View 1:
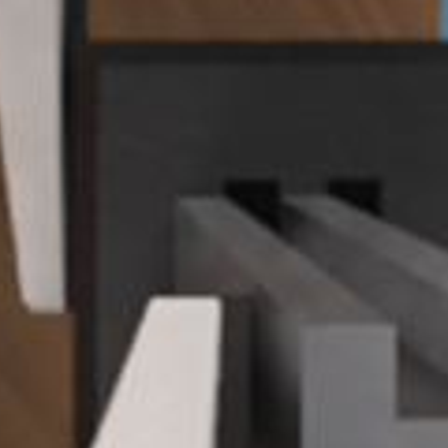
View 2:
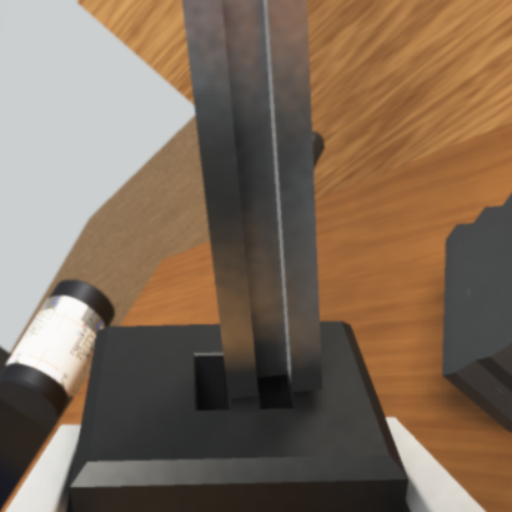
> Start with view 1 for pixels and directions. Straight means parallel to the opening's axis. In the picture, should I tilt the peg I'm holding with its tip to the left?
No
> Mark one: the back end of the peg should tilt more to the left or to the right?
left
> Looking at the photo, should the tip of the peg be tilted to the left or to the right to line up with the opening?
To the right.
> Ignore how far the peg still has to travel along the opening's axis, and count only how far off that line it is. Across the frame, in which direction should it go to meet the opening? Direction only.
right
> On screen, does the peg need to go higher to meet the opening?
Yes
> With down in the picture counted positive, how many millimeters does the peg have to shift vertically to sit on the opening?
-1.0 mm
